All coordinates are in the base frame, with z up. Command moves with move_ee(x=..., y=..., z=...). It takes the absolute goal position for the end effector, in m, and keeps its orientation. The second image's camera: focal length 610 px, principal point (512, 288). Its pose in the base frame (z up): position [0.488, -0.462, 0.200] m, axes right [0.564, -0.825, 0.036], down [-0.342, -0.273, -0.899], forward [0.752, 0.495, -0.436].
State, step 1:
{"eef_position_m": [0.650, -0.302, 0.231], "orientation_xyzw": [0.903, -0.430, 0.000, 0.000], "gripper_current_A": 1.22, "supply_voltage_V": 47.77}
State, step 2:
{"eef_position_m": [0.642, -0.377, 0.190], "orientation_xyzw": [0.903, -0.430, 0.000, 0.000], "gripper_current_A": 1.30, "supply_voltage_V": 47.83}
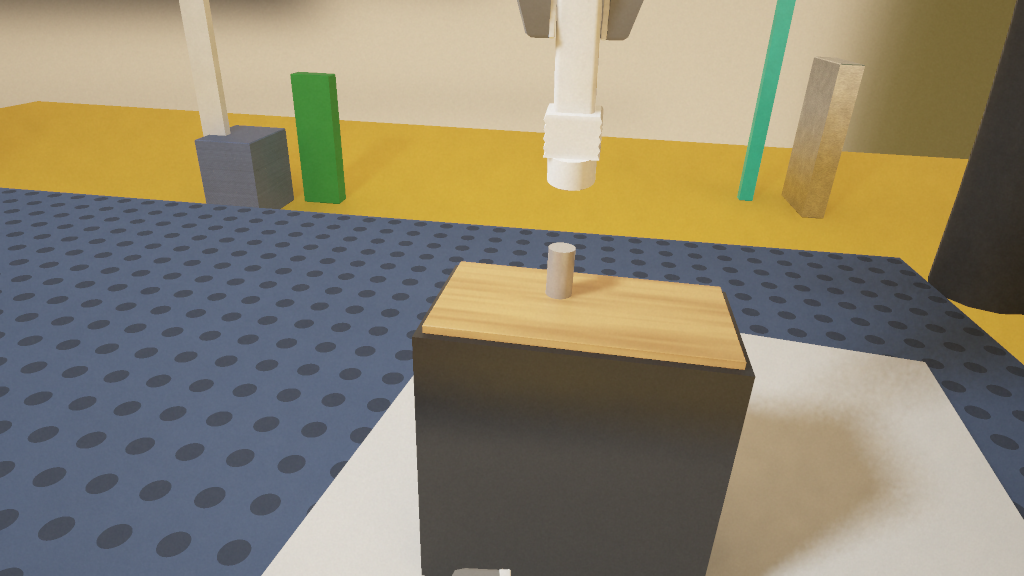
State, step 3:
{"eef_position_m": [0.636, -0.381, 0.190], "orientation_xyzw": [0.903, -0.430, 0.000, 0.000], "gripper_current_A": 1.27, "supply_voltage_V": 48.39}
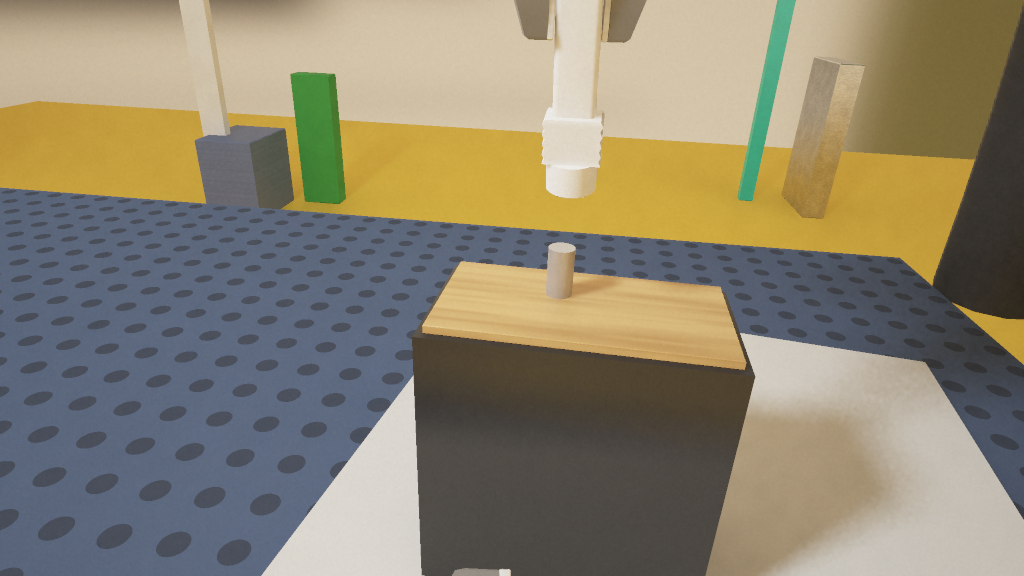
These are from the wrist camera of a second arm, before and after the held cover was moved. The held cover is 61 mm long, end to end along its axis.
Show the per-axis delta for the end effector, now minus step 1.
[-0.014, -0.079, -0.041]
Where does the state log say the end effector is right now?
[0.636, -0.381, 0.190]
